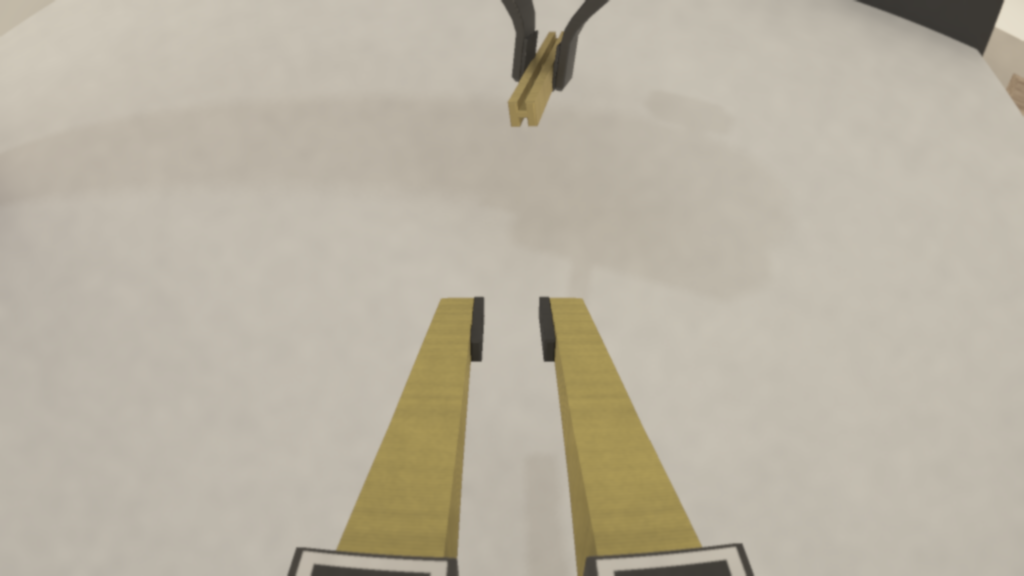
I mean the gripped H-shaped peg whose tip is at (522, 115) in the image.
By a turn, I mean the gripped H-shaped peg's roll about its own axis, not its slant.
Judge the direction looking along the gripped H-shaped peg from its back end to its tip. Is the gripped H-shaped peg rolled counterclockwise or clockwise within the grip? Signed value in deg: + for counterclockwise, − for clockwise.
-12

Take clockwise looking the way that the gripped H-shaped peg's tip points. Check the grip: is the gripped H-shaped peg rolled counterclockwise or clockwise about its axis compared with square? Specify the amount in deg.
12° clockwise

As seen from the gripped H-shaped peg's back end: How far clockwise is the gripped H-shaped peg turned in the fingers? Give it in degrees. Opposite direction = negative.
12

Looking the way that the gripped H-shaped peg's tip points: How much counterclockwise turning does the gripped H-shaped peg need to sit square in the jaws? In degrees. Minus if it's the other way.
12
